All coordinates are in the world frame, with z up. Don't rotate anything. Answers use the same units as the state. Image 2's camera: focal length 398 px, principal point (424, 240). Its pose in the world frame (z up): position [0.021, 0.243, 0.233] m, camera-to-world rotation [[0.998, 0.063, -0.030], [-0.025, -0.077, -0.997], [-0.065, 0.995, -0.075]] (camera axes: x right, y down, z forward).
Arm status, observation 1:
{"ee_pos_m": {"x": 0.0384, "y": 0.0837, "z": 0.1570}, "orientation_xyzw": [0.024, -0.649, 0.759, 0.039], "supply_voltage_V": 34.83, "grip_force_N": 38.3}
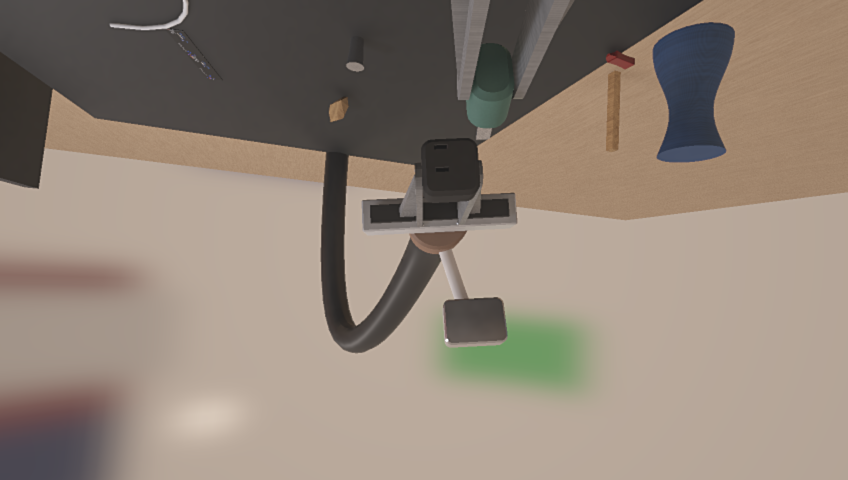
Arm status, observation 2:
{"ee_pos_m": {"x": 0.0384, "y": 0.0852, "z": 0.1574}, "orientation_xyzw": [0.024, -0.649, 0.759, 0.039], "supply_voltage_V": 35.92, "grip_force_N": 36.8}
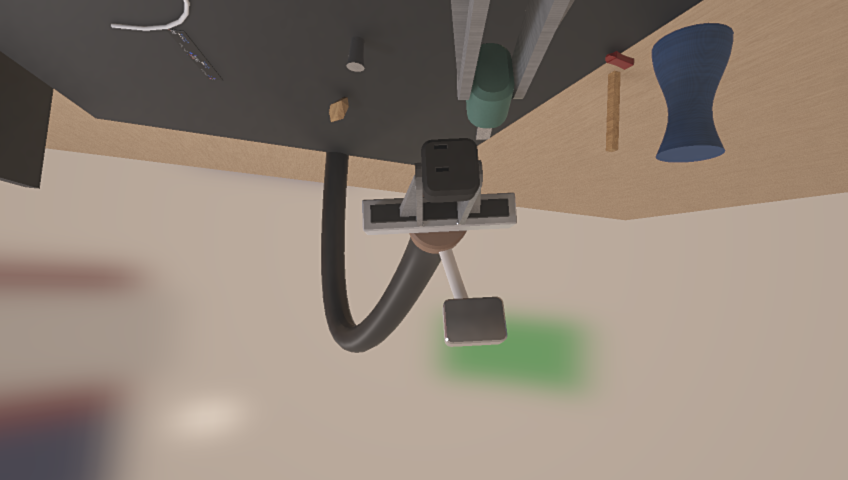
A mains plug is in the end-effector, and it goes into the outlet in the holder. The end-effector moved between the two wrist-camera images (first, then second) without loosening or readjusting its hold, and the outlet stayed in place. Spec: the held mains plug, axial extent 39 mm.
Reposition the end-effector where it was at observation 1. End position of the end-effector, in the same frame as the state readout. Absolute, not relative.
{"x": 0.0384, "y": 0.0837, "z": 0.1570}
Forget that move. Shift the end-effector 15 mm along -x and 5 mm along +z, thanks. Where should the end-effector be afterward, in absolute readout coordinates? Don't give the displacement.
{"x": 0.0234, "y": 0.0852, "z": 0.1624}
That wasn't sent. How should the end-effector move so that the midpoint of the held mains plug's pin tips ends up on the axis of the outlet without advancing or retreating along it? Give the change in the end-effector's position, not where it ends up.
{"x": -0.0174, "y": 0.0008, "z": 0.0072}
